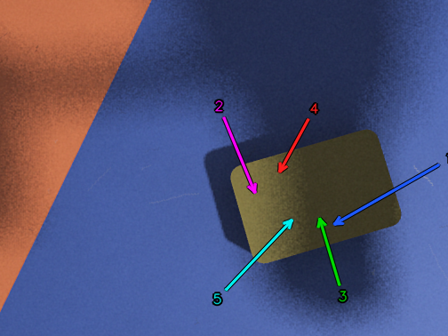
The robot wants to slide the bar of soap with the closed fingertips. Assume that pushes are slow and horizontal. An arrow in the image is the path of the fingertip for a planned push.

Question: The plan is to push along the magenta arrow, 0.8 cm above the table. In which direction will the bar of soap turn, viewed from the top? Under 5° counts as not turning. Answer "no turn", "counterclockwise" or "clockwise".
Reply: counterclockwise

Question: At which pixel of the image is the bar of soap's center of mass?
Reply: (313, 195)

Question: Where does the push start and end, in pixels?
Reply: From (224, 118) to (254, 191)
